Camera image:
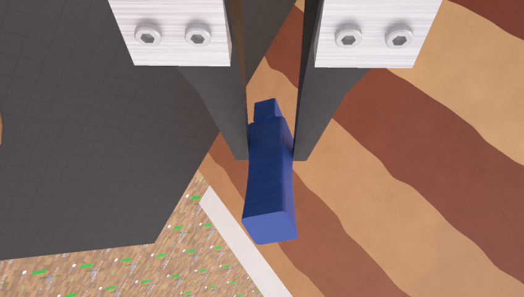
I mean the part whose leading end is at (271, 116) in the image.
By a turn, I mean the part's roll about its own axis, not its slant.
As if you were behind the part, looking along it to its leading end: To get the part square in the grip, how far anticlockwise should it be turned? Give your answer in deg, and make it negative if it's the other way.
-19
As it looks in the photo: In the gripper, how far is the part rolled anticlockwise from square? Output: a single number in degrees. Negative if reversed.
19
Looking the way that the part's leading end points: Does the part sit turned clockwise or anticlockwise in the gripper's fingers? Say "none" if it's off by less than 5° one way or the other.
Anticlockwise
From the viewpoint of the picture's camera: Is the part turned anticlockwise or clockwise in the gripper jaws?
Anticlockwise
